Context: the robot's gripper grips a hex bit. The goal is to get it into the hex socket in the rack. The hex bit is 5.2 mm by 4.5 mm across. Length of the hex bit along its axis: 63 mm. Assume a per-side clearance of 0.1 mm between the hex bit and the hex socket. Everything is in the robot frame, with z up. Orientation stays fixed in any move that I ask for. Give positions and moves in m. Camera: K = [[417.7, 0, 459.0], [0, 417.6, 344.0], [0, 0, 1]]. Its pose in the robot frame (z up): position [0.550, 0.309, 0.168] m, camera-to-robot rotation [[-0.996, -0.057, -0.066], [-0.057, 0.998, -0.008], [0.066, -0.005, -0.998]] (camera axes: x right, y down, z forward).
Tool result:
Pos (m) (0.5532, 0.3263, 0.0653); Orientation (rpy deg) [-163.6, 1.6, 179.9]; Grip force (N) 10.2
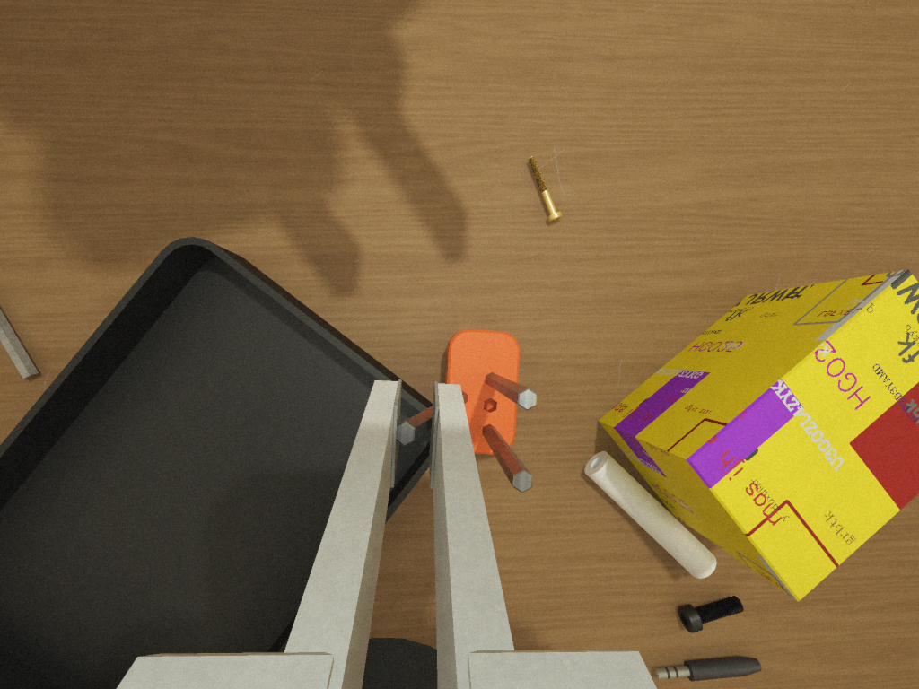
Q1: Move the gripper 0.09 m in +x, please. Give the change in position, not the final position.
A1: (0.0900, 0.0000, 0.0000)

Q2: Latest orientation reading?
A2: [-163.6, 1.6, 179.9]
